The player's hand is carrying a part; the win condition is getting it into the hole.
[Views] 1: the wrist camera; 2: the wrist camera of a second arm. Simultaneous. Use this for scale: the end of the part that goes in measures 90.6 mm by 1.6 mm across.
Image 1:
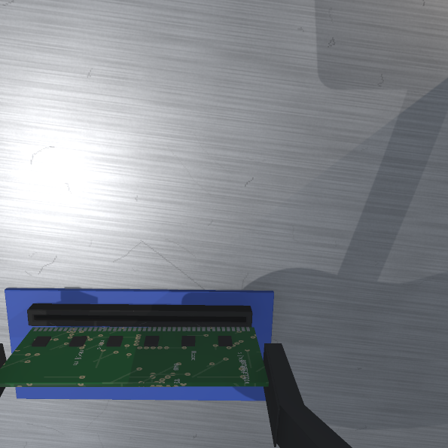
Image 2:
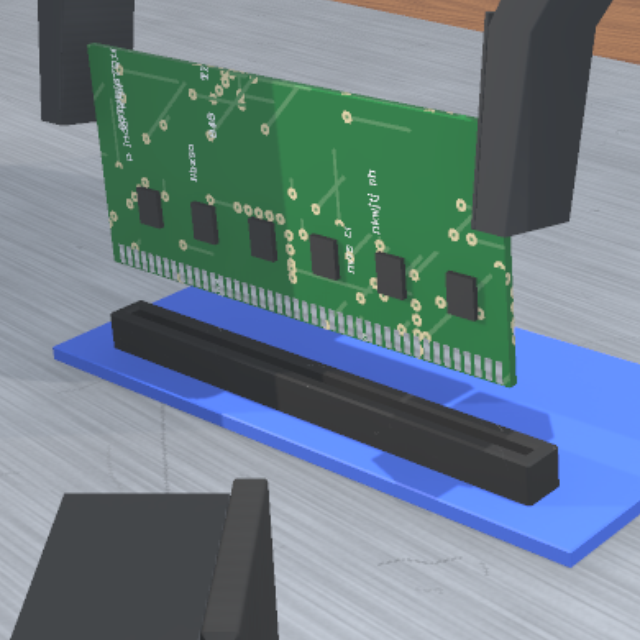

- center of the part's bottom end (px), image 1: [143, 328]
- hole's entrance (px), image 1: [139, 319]
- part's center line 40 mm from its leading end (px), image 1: [129, 383]
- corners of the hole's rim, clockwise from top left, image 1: [36, 315], [242, 317], [242, 322], [37, 320]
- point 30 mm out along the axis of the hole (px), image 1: [130, 354]
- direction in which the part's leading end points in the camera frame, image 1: [0.00, -0.27, 0.96]
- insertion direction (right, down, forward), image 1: [0.00, -0.27, 0.96]
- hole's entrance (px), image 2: [311, 371]
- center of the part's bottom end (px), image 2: [295, 317]
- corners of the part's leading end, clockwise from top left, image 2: [122, 264], [129, 261], [504, 381], [498, 385]
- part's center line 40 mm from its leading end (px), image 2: [274, 85]
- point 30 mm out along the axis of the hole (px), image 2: [296, 203]
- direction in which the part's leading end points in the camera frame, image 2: [0.05, 0.94, 0.32]
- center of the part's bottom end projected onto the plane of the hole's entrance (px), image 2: [299, 368]
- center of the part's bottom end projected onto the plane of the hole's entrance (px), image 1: [146, 319]

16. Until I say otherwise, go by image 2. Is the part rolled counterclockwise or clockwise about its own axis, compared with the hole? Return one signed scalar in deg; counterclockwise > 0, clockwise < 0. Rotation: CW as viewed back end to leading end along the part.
0.7

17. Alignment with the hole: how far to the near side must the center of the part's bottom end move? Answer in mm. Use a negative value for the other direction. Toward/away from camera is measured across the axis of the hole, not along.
2

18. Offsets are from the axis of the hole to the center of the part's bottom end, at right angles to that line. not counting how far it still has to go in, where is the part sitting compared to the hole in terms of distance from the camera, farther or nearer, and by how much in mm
farther, 2 mm

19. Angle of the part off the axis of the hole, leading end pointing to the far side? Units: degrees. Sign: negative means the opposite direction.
0.0

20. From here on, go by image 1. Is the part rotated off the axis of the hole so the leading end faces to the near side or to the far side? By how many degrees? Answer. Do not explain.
0.0°
